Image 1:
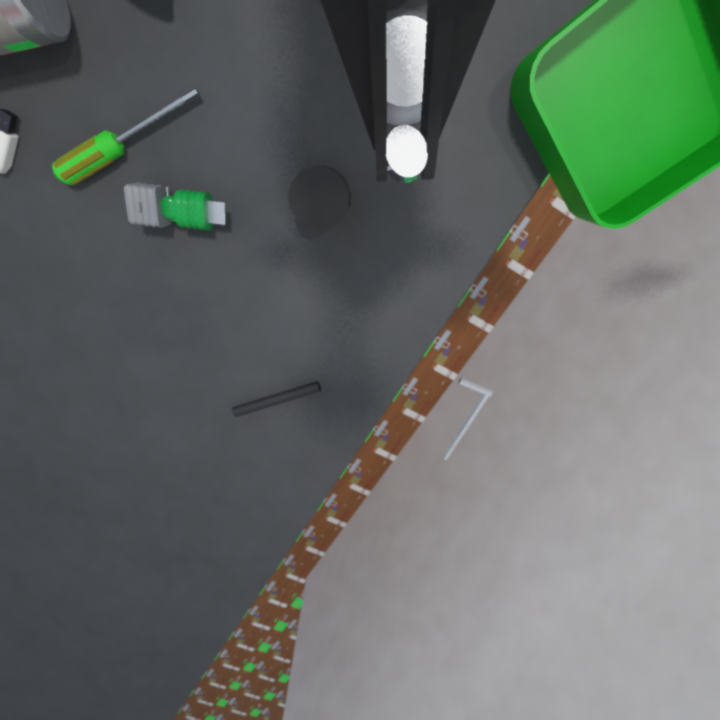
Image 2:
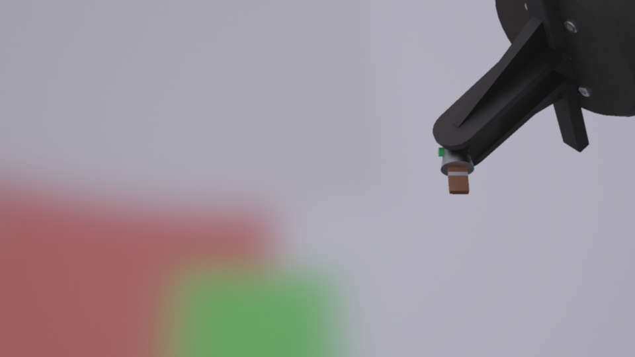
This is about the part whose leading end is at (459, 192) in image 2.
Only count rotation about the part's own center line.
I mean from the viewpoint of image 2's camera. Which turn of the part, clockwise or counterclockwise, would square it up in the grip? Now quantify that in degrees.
counterclockwise, 22.0 degrees

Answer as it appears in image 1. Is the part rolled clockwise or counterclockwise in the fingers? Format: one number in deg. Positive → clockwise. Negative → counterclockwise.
-22.0

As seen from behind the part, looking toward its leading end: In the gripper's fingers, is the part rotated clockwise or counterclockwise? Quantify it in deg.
counterclockwise, 22.0 degrees

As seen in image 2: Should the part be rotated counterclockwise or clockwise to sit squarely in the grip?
counterclockwise

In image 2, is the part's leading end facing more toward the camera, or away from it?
toward
